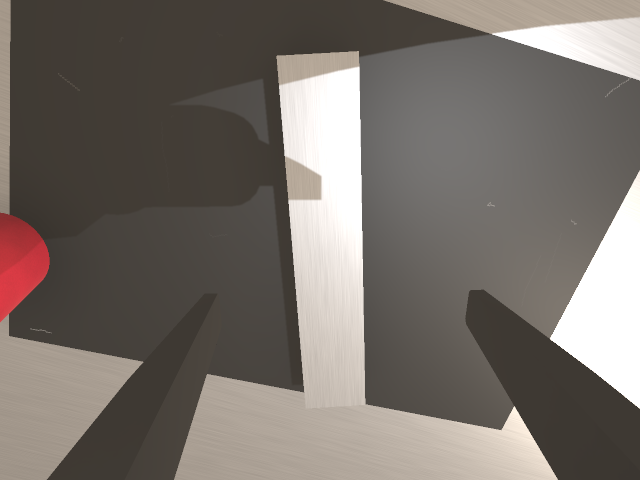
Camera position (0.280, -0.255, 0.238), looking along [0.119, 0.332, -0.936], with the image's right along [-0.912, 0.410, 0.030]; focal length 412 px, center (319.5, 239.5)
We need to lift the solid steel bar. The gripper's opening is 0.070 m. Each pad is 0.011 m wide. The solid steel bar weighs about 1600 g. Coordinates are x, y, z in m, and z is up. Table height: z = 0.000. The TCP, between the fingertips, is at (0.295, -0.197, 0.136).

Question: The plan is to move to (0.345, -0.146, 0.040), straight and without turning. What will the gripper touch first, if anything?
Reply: Nothing

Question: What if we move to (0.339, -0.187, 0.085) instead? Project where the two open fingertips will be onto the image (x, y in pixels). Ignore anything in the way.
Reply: (163, 306) and (331, 303)
